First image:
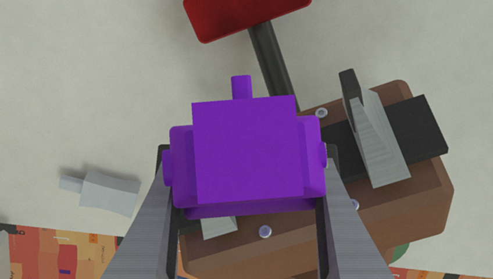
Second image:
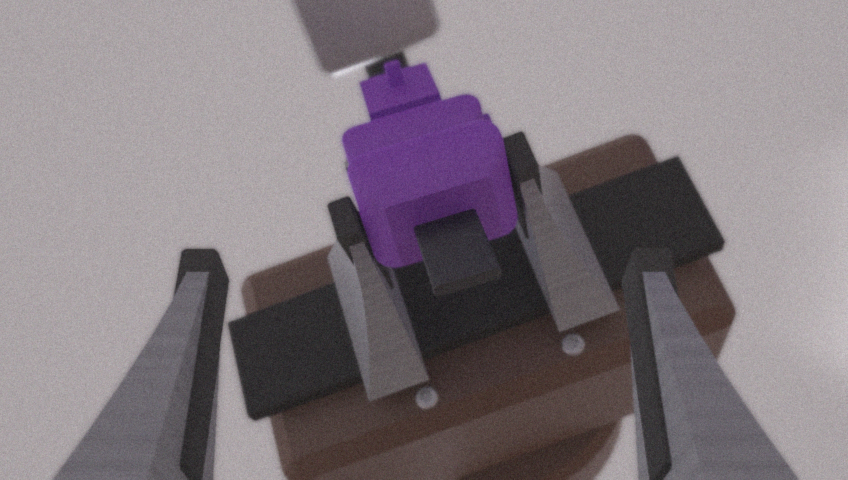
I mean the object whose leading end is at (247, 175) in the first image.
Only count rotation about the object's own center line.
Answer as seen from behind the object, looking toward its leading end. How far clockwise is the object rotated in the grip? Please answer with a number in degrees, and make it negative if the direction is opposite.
-5

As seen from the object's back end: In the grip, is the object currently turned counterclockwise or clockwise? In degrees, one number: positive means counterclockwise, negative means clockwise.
+5

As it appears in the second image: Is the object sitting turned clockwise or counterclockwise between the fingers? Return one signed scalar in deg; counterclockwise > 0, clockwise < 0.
-5
